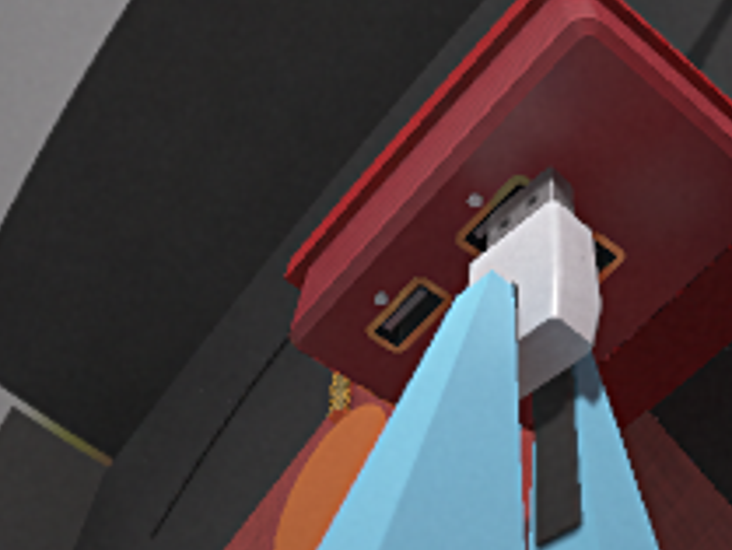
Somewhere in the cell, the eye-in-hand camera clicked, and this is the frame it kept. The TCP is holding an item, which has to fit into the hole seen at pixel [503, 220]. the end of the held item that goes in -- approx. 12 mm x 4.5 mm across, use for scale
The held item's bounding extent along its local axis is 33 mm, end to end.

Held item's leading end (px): (530, 200)
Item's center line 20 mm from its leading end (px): (530, 287)
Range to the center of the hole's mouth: 11.8 cm
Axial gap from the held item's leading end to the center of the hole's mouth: 1.6 mm
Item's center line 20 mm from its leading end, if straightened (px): (541, 281)
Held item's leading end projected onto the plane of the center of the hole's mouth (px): (529, 195)
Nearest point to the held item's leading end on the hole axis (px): (503, 226)
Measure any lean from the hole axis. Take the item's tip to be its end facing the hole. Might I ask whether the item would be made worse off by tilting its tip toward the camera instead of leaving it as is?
Yes
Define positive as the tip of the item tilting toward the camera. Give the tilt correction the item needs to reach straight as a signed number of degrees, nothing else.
-2
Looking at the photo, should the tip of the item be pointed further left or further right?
It should be pointed further left.
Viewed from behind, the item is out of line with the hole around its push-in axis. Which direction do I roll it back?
Counterclockwise
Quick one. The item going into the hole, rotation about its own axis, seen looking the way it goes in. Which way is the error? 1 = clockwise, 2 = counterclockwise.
1
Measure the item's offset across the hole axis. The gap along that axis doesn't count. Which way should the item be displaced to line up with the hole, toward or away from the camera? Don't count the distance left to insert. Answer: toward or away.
away
